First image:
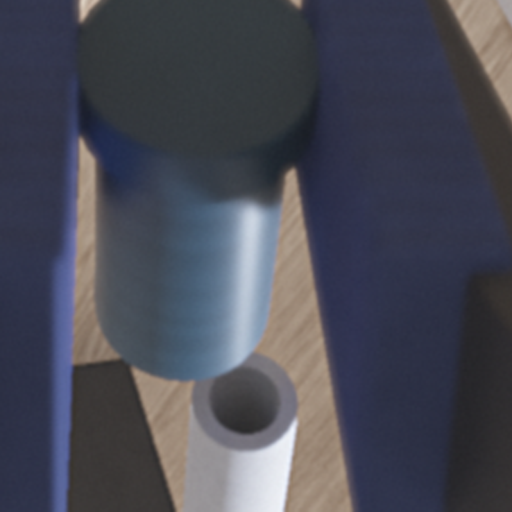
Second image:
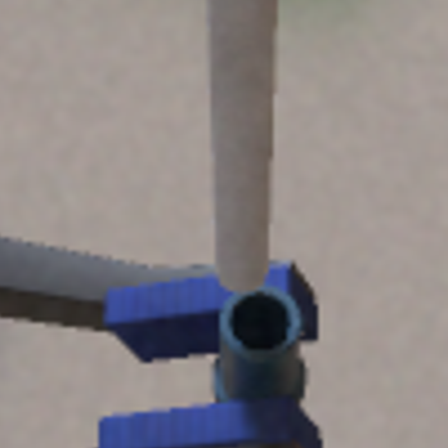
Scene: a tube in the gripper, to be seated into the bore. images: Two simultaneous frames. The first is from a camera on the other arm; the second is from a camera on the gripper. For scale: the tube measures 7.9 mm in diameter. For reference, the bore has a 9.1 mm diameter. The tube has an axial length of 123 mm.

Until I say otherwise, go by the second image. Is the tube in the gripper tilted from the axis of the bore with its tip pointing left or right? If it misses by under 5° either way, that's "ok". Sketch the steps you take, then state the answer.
Tip at (241, 268)
50 mm back along its center line: (241, 95)
If it were straight, that would be at (241, 95)
The difference has a component of 0.0 px left
At about 8.23 px/mm, that's 0.0 / 8.23 = 0.0 mm
Its rear end leans asin(0.0 / 50) = 0° that way
Final answer: ok
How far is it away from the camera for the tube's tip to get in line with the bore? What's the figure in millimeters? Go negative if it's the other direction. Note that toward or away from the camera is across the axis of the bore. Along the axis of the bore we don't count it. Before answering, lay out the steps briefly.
The second image: tip at (241, 268), bore at (260, 321)
The first image: tip at (244, 400), bore at (181, 302)
Let g be the gap along the axis, d the offset away from the second image's camera, and s the offset to the right in the second image
s ≈ -2.9 mm
In the second image it looks 7.6 mm out along the axis: 0.39 g + 0.92 d + 0.01 s = 7.6
In the first image it looks 6.4 mm out along the axis: 0.53 g - 0.09 d - 0.84 s = 6.4
Solving: g = 8.3 mm, d = 4.8 mm
Final answer: -4.8
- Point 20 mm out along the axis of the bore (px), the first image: (172, 443)
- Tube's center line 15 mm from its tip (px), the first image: (233, 499)
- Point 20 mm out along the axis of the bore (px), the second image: (262, 265)
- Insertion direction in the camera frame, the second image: [0.00, 0.55, 0.84]
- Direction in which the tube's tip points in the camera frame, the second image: [0.00, 0.55, 0.84]
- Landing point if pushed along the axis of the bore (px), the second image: (241, 291)
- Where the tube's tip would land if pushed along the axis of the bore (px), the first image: (251, 338)
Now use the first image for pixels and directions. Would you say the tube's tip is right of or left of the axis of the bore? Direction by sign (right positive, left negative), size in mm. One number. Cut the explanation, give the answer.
5.2
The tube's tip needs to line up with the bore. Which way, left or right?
Left
